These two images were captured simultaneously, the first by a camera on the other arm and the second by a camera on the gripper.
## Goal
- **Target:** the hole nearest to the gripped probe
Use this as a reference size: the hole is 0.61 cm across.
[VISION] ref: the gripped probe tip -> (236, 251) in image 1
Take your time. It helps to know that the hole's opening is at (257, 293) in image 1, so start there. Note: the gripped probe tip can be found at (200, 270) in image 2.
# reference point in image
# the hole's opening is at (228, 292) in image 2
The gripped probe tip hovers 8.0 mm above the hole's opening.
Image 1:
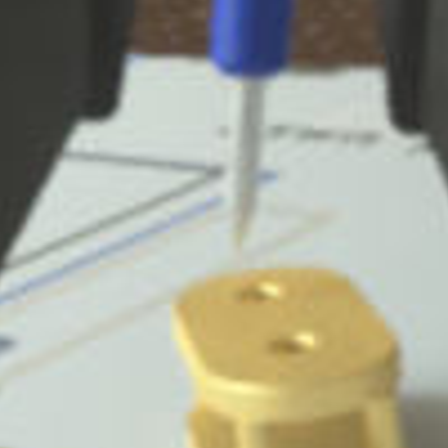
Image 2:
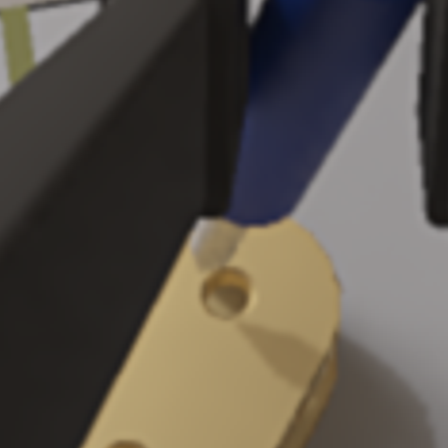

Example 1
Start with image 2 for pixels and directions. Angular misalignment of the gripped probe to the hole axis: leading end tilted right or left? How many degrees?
13° left
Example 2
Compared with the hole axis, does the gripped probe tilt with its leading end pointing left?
Yes
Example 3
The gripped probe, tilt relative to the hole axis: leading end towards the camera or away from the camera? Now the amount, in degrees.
3° away
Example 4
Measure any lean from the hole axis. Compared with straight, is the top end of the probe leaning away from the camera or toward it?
Toward
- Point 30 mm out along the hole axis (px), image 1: (235, 114)
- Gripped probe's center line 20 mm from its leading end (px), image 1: (245, 128)
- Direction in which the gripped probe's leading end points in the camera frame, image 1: [-0.07, 1.00, 0.01]
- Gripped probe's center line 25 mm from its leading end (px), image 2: (240, 193)
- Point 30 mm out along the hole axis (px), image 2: (217, 199)
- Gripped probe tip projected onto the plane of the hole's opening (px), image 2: (204, 292)
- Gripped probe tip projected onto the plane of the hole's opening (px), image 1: (242, 299)
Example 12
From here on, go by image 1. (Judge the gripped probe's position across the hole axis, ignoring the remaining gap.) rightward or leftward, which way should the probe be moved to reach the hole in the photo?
rightward
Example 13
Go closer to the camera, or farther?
Farther.
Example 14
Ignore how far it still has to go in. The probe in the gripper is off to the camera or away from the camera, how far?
To the camera, 1.8 mm.
